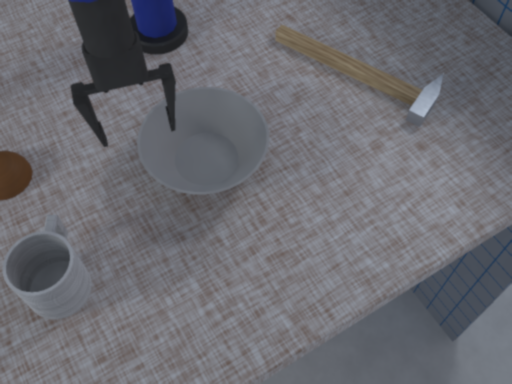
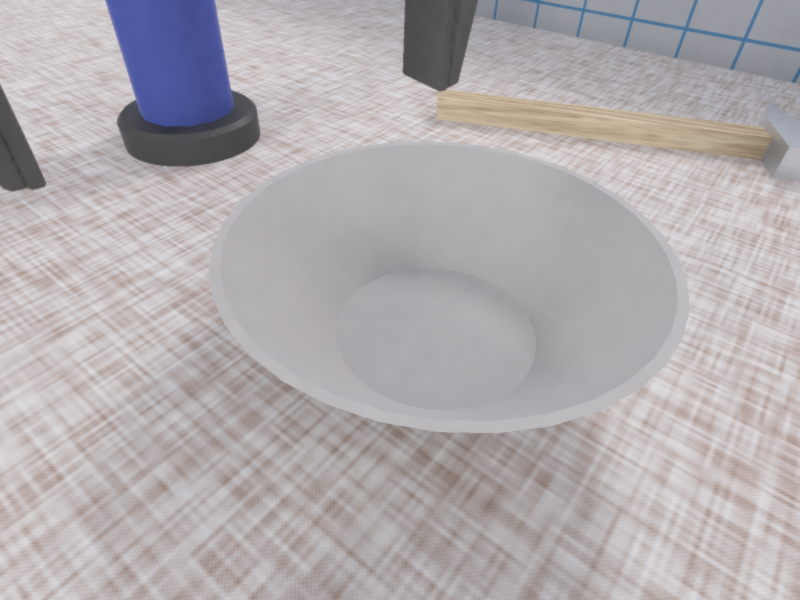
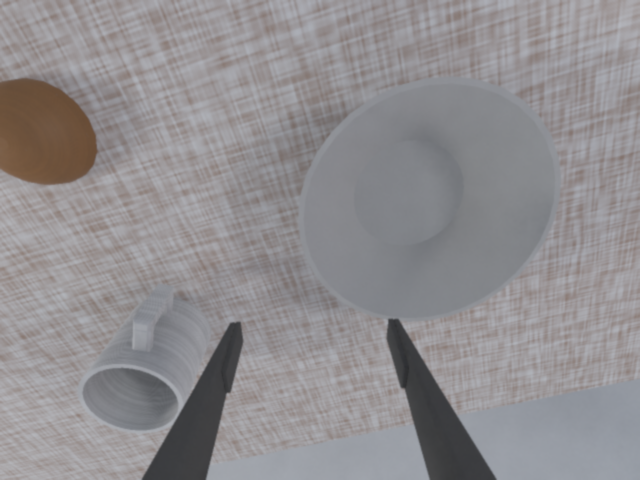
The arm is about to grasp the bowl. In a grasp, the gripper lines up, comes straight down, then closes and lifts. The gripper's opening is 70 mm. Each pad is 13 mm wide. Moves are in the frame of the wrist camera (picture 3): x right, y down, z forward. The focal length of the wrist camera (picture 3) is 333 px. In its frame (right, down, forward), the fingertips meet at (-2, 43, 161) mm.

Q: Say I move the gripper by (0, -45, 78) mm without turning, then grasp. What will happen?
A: It swings in the fingers, since they grip too far from its center of mass.

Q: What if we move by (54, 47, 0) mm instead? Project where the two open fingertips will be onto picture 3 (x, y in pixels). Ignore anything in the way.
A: (354, 429) and (498, 425)

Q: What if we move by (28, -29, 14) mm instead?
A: (302, 269) and (434, 266)

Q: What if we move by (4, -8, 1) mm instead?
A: (252, 313) and (395, 310)

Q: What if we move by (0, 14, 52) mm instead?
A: (261, 331) and (370, 328)
